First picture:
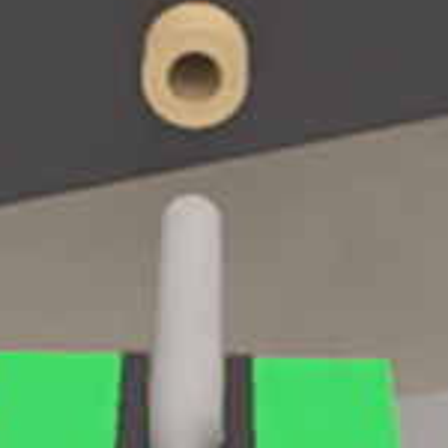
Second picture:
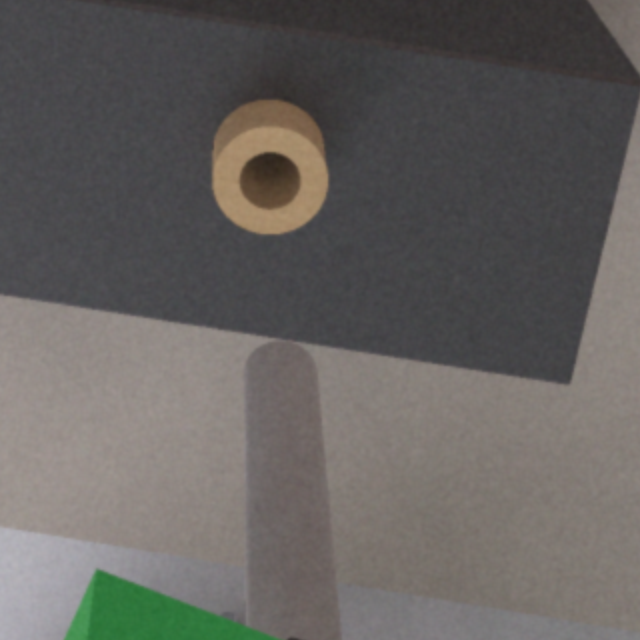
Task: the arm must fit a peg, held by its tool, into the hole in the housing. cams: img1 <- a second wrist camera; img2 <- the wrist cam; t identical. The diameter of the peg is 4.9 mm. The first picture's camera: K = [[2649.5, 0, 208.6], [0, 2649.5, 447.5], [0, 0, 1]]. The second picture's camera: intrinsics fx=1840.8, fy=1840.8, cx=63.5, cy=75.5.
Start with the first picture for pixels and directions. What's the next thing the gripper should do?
It's lined up and straight, so slide it straight in.

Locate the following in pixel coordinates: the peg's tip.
[191, 223]

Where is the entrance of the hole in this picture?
[194, 77]

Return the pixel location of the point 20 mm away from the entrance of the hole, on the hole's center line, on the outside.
[193, 152]

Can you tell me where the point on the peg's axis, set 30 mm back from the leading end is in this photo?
[187, 377]

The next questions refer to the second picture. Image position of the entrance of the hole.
[270, 180]

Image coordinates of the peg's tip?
[280, 374]

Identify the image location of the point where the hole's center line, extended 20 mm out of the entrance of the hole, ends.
[275, 274]

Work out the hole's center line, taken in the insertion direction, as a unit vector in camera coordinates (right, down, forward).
[0.09, -0.30, 0.95]

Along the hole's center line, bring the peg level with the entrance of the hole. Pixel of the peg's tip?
[270, 181]

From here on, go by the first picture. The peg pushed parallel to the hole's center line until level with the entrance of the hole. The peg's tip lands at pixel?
[194, 77]

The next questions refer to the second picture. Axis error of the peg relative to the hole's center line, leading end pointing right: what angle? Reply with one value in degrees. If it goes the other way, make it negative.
0

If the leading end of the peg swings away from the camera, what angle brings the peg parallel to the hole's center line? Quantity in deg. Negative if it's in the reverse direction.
0
